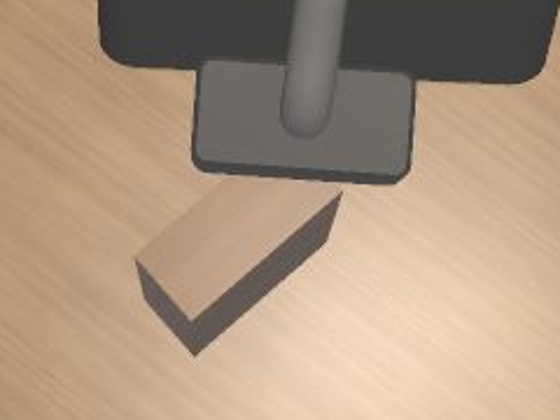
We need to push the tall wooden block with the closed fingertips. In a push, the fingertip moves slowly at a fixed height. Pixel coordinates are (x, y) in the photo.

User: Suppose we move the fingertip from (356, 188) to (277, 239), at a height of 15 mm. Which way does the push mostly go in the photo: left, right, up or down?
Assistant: left

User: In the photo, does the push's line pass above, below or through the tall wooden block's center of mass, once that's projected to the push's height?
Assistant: Through it

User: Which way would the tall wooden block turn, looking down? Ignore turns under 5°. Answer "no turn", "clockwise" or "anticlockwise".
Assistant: no turn
